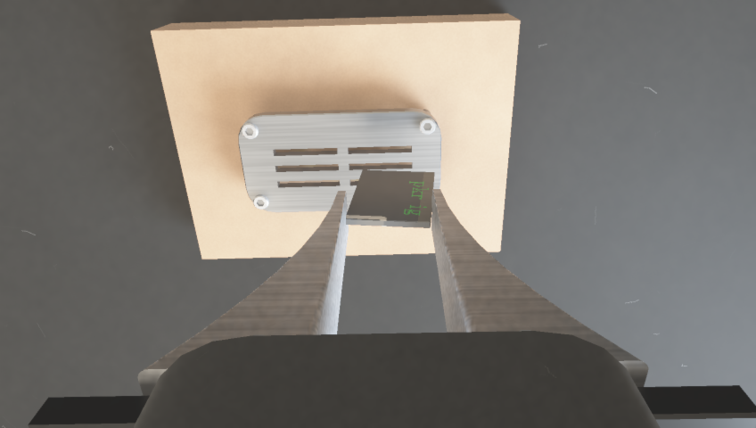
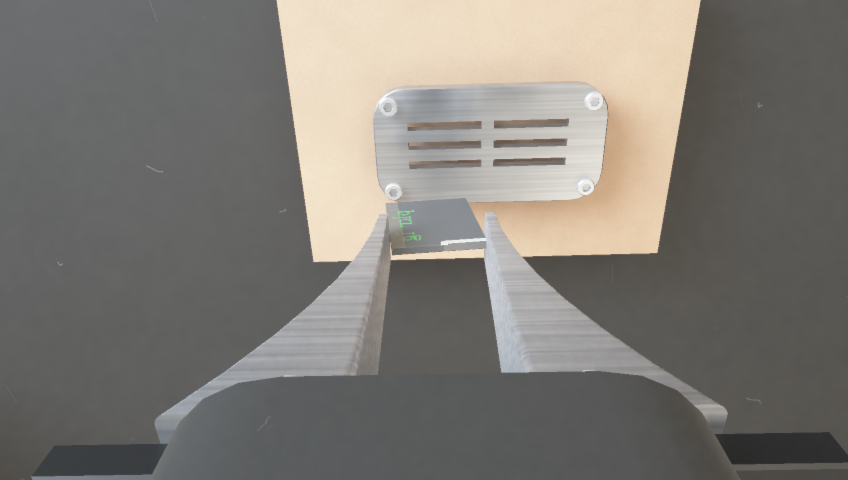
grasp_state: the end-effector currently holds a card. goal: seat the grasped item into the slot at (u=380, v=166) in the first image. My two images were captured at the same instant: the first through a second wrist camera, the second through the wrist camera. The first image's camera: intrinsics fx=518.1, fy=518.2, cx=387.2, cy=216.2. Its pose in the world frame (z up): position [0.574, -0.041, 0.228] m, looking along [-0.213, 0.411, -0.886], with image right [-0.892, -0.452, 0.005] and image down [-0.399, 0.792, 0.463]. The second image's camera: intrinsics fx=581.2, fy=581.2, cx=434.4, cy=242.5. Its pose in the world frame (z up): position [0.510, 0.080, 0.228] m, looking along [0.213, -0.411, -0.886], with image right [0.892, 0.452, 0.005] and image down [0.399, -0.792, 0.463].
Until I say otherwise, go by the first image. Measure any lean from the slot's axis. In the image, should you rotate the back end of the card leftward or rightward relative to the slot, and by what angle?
Rightward, 6.9°

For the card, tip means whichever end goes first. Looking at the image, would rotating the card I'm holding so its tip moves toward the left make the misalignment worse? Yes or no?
No
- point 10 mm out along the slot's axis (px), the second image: (445, 155)
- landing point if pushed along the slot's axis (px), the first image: (396, 144)
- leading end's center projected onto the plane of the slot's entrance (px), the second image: (426, 170)
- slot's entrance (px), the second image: (444, 145)
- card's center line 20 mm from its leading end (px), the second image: (434, 229)

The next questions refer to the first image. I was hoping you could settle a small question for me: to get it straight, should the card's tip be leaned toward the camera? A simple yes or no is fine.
No

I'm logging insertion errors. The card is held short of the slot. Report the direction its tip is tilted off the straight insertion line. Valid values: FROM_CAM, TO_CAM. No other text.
TO_CAM
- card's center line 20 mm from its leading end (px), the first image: (391, 202)
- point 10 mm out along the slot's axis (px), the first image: (380, 176)

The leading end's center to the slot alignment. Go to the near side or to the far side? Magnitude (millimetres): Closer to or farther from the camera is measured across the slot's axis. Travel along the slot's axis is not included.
8.6 mm to the far side

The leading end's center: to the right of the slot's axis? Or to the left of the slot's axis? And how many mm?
6.4 mm right

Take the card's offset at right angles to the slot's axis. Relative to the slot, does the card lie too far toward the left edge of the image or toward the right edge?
It lies too far toward the right edge.
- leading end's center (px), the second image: (425, 203)
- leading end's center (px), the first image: (398, 173)

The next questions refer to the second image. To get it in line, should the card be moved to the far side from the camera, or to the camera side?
To the camera side, 8.6 mm.
